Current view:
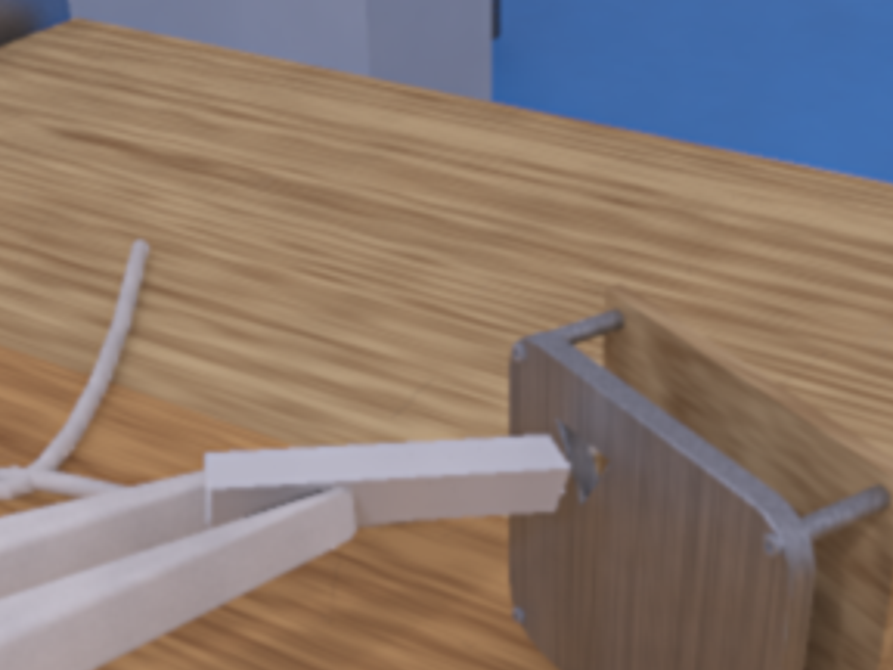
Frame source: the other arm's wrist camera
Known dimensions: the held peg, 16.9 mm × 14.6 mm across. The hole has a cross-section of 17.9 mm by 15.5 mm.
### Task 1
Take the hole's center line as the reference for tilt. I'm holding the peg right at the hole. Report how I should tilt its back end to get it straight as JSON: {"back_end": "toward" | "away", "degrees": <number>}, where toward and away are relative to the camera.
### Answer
{"back_end": "toward", "degrees": 11}

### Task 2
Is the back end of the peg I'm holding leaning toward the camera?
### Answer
No.

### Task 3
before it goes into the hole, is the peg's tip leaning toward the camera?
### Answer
yes

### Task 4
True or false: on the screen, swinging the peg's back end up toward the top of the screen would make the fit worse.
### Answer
True

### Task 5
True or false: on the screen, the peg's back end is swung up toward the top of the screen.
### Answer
True

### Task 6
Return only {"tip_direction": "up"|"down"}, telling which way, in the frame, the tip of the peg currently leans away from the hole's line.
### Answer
{"tip_direction": "down"}
